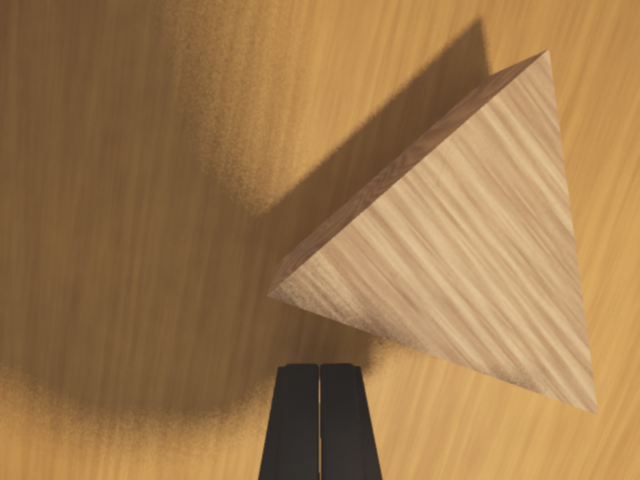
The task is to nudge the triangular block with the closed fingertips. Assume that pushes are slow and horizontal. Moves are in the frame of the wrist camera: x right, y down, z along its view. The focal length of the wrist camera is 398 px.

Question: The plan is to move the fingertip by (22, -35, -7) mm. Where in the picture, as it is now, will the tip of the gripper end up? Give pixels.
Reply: (401, 266)

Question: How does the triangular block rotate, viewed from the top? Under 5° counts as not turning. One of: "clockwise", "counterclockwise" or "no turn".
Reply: clockwise

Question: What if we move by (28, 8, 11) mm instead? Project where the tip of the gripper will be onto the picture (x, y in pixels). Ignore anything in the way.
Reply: (408, 399)
